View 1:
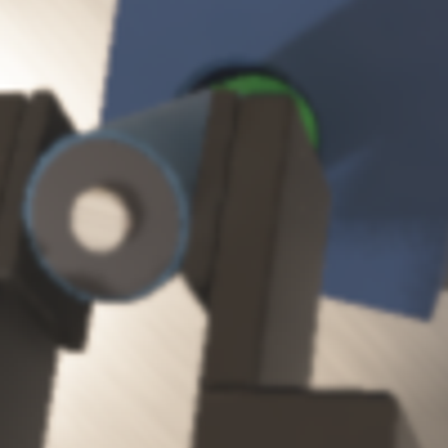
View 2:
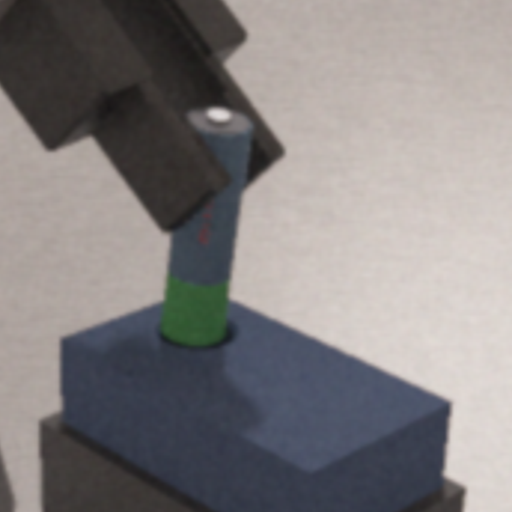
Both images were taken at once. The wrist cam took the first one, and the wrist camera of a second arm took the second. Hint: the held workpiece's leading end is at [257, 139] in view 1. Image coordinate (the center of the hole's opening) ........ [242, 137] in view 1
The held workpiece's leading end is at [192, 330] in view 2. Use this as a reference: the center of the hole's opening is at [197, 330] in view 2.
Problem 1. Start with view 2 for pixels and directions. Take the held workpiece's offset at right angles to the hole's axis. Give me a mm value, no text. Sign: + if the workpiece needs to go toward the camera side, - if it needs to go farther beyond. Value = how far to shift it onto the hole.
-1.7
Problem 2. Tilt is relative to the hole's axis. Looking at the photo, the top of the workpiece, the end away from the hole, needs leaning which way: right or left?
left
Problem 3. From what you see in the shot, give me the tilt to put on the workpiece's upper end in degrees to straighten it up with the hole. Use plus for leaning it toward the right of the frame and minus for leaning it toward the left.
-5°
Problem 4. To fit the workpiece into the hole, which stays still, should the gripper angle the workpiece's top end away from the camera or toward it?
Angle the top end 4 degrees away from the camera.
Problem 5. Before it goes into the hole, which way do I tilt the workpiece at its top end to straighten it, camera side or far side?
Far side
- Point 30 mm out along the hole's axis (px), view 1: [160, 212]
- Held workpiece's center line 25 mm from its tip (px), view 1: [193, 172]
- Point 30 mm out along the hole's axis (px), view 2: [200, 204]
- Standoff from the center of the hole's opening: 0.9 mm
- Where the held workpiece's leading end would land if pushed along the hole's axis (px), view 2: [192, 333]
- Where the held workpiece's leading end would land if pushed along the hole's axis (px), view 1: [259, 137]
